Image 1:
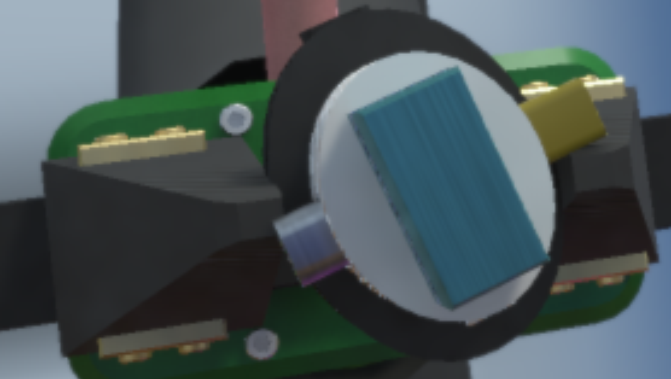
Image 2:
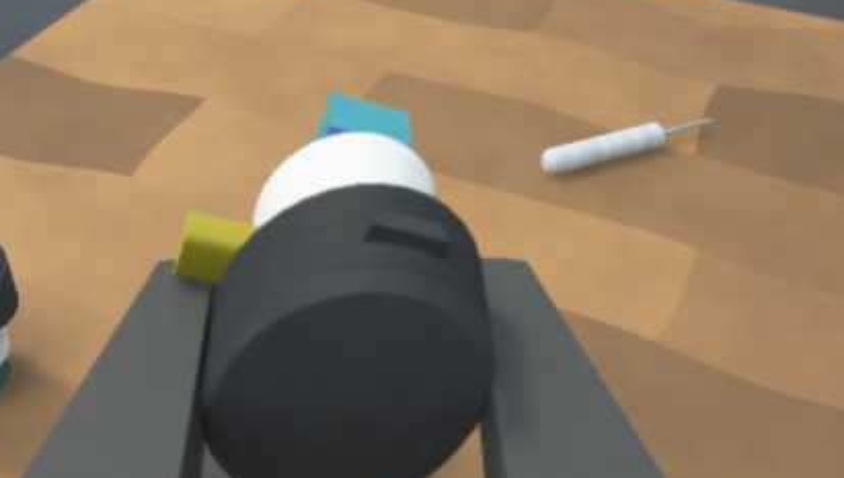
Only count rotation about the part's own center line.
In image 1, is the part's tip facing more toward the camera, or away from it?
toward

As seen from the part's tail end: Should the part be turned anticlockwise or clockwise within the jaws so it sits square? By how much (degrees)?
anticlockwise, 18°
